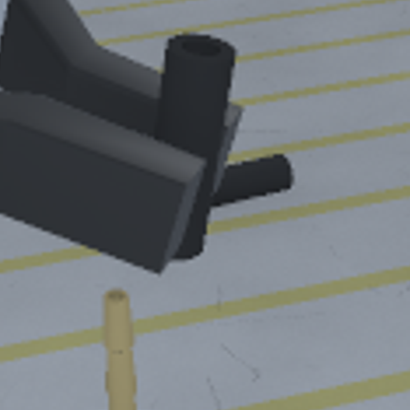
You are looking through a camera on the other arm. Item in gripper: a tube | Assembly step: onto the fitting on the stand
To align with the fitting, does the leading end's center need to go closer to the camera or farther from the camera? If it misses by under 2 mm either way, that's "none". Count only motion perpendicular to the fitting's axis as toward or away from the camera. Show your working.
Leading end at (170, 244), fitting at (116, 295)
Gap along the axis ≈ 6.6 mm
Pushed straight on, it lands at (172, 289)
Its miss has a component of 4.3 px farther from the camera
Scale that way ≈ 4.12 px/mm
Offset = 4.3 / 4.12 = 1.0 mm
So: none

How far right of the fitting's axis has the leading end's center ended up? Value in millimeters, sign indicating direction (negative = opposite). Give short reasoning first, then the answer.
Leading end at (170, 244), fitting at (116, 295)
Gap along the axis ≈ 6.6 mm
Pushed straight on, it lands at (172, 289)
Its miss has a component of 57.1 px right
Scale that way ≈ 7.85 px/mm
Offset = 57.1 / 7.85 = 7.3 mm
So: 7.3

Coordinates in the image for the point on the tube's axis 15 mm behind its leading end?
(187, 139)

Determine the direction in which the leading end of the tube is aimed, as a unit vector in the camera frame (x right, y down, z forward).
[-0.08, 0.91, 0.40]

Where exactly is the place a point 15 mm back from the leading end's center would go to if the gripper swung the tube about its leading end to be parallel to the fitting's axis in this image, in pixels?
(166, 135)
